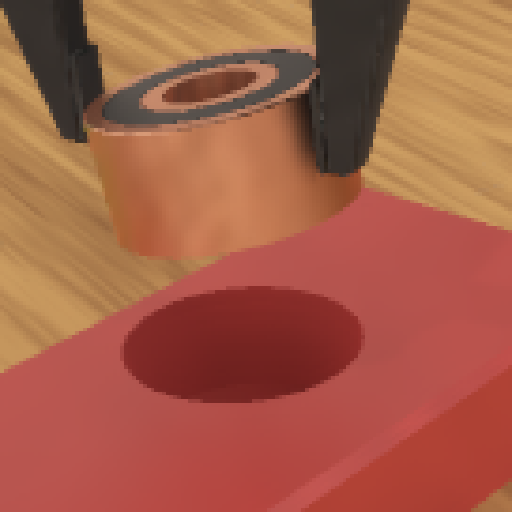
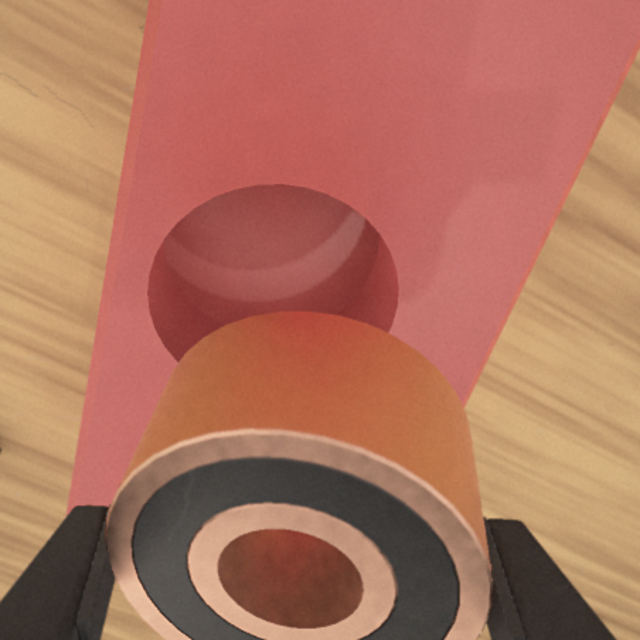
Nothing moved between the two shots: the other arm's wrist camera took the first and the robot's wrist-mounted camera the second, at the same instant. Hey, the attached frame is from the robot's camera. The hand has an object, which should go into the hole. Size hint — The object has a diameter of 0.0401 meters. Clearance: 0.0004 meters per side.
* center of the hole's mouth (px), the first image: (243, 341)
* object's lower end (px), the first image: (240, 206)
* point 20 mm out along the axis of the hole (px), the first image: (233, 234)
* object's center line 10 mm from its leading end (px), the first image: (224, 147)
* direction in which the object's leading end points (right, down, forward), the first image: [0.19, 0.88, 0.44]
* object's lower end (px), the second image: (310, 442)
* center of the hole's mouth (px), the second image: (273, 300)
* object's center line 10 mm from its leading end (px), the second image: (300, 503)
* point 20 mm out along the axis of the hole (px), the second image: (275, 378)
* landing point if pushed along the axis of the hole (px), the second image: (298, 322)
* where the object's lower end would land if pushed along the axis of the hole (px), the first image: (253, 357)
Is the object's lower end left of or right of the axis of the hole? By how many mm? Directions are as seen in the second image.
4 mm right
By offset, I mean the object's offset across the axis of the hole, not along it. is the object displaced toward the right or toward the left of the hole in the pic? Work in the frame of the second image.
toward the right
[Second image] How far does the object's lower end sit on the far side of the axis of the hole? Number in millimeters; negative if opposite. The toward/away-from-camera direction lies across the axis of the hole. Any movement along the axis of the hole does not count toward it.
5
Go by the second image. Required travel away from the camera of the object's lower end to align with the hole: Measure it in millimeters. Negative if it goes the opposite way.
-5
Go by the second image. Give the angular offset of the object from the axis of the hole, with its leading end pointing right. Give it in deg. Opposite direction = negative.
10
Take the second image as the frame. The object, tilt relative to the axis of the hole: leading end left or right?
right
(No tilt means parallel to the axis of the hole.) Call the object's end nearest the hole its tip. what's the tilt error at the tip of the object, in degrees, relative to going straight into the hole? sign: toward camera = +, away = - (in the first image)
+5°
